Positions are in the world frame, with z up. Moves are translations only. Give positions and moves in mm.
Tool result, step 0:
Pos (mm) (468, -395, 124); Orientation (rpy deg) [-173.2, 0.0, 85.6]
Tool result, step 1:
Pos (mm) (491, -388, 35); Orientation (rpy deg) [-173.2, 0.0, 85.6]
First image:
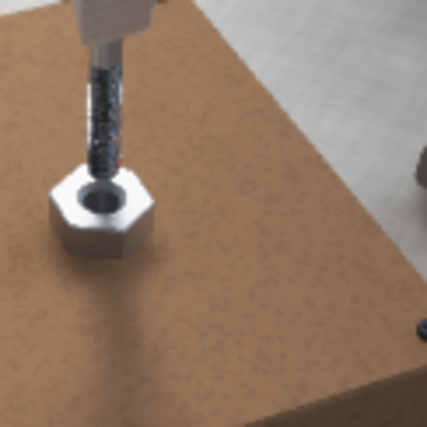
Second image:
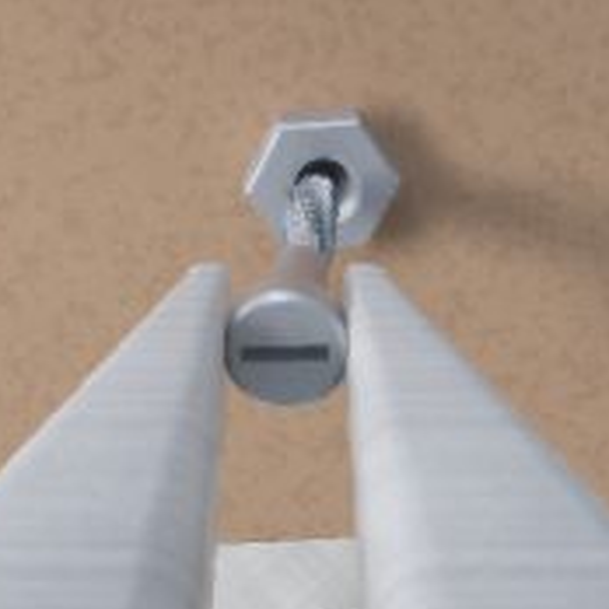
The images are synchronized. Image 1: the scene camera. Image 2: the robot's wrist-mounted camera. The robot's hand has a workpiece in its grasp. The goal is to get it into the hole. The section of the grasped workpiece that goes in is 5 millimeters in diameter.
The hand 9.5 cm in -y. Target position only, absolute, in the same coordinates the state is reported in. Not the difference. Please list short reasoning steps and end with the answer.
Now at (491, -388, 35)
Move by (0, -95, 0)
x: 491 + 0 = 491
y: -388 - 95 = -483
z: 35 + 0 = 35
Answer: (491, -483, 35)

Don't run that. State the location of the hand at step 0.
(468, -395, 124)
